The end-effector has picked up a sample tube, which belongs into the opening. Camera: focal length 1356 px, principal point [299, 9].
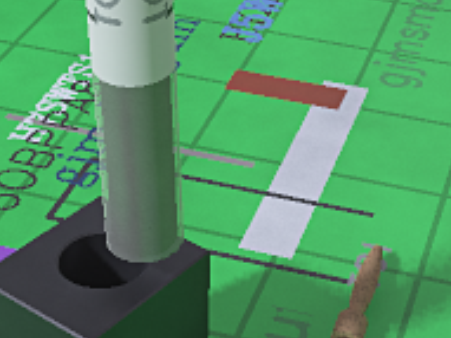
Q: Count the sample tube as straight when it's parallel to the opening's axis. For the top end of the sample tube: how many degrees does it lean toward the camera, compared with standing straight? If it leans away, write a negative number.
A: +3.7°
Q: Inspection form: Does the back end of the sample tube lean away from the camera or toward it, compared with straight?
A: The back end leans 3.7° toward the camera.
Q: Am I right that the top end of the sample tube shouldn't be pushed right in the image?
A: No
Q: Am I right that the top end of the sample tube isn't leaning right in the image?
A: Yes
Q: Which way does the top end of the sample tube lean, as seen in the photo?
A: Left
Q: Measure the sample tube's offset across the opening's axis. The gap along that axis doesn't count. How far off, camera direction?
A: 4.5 mm too close to the camera.
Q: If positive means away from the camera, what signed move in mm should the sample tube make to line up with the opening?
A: +4.5 mm
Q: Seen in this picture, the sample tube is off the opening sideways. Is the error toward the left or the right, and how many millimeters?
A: Toward the right, 12.3 mm
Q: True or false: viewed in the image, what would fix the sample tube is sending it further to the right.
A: False
